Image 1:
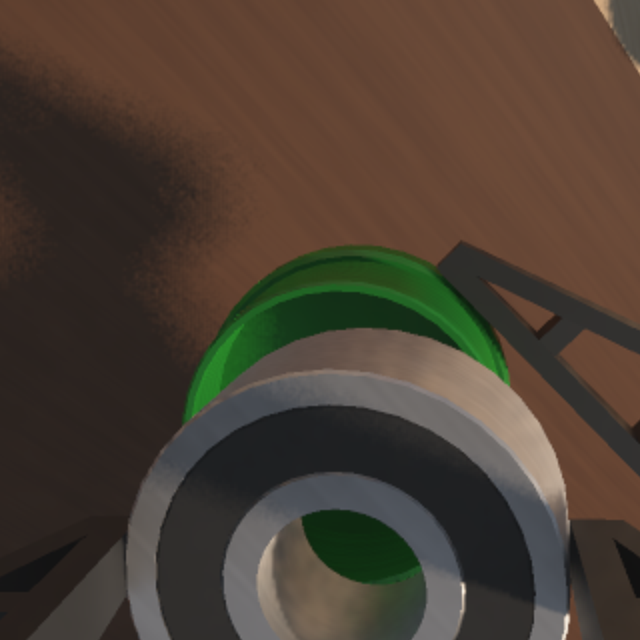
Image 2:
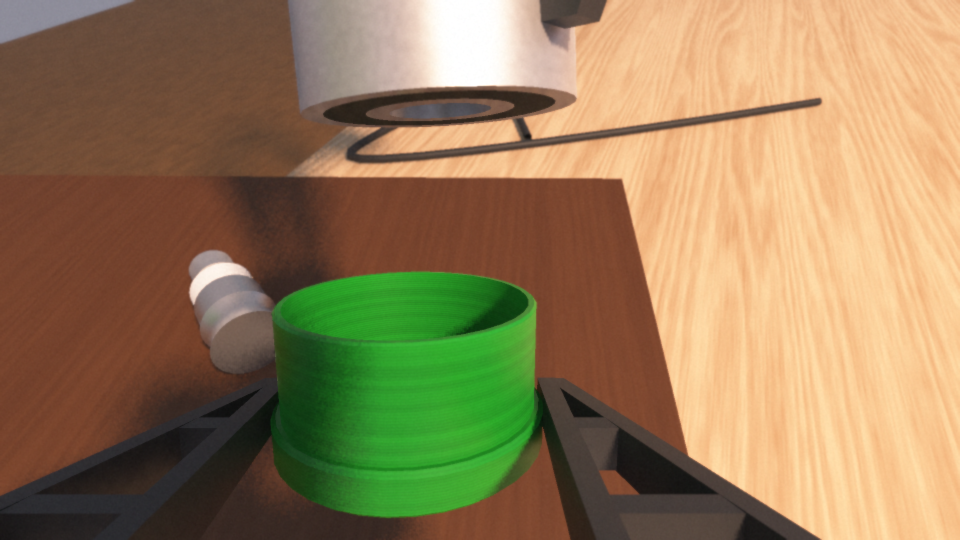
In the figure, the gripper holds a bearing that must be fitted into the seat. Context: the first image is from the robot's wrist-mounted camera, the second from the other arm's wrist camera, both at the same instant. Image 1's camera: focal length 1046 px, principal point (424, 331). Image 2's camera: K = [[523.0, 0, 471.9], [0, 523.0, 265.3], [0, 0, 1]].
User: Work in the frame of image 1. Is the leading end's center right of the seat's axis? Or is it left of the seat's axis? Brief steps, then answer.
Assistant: Leading end at (372, 517), seat at (342, 441)
Gap along the axis ≈ 29.2 mm
Pushed straight in, it lands at (393, 428)
Its miss has a component of 45.0 px right
Scale that way ≈ 7.81 px/mm
Offset = 45.0 / 7.81 = 5.8 mm
Final answer: right

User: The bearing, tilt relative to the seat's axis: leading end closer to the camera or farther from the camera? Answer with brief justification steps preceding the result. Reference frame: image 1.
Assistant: If it were straight, the bearing would be seen about 23° from end-on
It's seen about 25° from end-on
Its back end leans 25 - 23 = 2° farther from the camera, so its leading end points closer to the camera
Final answer: closer

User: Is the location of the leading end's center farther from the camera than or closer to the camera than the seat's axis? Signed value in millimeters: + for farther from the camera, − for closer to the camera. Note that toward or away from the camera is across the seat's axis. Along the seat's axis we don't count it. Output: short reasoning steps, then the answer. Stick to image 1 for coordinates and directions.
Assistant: Image 1: leading end at (372, 517), seat at (342, 441)
Image 2: leading end at (440, 111), seat at (407, 298)
Let g be the gap along the axis, d the offset away from image 1's camera, and s the offset to the right in image 1
s ≈ 5.8 mm
In image 1 it looks 6.0 mm out along the axis: 0.33 g + 0.94 d - 0.06 s = 6.0
In image 2 it looks 27.0 mm out along the axis: 0.96 g - 0.1 d - 0.25 s = 27.0
Solving: g = 29.3 mm, d = -3.5 mm
Final answer: -3.5

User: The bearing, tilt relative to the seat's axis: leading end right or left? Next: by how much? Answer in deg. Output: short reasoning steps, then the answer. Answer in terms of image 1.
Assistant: Leading end at (372, 517)
10 mm back along its center line: (354, 559)
If it were straight, that would be at (363, 559)
The difference has a component of 8.2 px left
At about 10.96 px/mm, that's 8.2 / 10.96 = 0.7 mm
Its back end leans asin(0.7 / 10) = 4° that way, so its leading end points right
Final answer: right, 4 deg
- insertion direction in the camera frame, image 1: [0.04, -0.21, 0.98]
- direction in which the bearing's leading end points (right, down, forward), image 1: [0.12, -0.22, 0.97]
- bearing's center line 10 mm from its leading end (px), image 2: (435, 38)
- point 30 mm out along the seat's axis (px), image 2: (402, 107)
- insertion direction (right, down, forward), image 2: [0.00, 0.98, 0.21]
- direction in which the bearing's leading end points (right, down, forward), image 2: [0.06, 0.99, 0.16]
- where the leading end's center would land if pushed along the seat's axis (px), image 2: (443, 304)

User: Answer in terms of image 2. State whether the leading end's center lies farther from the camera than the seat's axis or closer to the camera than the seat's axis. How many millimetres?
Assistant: closer, 3.9 mm

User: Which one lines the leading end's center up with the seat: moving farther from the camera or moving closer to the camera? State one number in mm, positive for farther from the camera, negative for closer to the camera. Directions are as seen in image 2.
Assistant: 3.9
